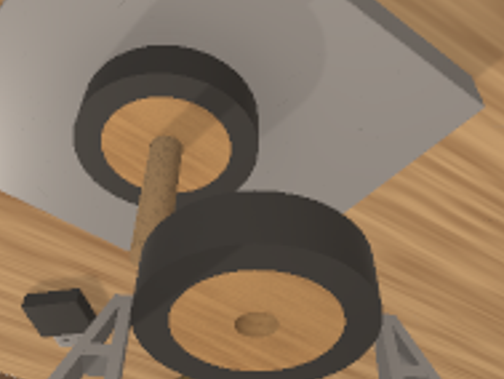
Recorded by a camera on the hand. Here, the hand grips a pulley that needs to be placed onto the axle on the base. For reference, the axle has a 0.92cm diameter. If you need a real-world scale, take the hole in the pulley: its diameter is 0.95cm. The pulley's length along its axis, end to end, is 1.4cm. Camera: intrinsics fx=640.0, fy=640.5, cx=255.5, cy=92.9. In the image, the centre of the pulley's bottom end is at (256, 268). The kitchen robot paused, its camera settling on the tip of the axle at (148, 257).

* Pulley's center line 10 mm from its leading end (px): (256, 307)
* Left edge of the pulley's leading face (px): (140, 261)
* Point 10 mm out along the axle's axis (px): (142, 294)
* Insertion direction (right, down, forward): [0.00, -0.61, 0.79]
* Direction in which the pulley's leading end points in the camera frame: [0.00, -0.61, 0.79]
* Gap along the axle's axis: 6 mm
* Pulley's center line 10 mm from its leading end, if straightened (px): (256, 307)
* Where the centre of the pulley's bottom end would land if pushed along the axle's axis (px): (256, 247)
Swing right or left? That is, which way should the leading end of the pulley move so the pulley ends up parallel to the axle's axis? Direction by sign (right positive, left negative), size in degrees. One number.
0
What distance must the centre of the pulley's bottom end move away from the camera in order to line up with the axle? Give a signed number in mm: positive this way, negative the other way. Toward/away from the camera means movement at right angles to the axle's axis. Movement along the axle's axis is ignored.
6
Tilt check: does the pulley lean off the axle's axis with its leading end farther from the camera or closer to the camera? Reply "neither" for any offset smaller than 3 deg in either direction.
neither
